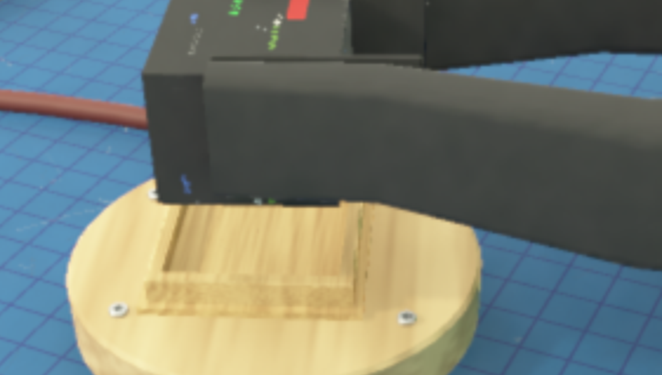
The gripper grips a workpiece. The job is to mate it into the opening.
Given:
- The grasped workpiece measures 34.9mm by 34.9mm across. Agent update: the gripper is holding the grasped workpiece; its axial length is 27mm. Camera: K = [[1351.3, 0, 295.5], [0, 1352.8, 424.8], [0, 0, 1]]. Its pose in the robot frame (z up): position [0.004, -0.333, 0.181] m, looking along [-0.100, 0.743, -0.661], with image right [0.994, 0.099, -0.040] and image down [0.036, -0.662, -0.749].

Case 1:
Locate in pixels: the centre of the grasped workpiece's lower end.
(259, 158)

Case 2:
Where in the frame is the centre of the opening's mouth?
(260, 224)

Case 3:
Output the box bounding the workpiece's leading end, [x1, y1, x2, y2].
[157, 114, 352, 208]

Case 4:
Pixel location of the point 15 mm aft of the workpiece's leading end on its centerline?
(254, 89)

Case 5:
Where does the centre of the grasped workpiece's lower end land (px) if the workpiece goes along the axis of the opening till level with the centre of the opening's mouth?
(265, 250)

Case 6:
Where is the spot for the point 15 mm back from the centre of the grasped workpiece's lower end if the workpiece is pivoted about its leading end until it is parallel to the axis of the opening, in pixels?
(254, 89)

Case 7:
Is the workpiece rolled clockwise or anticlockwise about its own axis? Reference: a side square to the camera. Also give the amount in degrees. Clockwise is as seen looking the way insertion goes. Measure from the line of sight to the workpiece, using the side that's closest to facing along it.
9° clockwise

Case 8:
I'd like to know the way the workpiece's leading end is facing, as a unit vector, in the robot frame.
[0.00, 0.00, -1.00]

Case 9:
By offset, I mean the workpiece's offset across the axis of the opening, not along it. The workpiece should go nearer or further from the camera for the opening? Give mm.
Further, 10 mm.

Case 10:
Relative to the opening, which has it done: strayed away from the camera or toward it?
toward

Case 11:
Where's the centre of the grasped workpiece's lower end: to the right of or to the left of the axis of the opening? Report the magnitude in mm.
1 mm right

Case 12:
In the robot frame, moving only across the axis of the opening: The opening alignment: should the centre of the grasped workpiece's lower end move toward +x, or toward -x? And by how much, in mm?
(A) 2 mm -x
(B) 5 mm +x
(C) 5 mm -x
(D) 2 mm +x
A
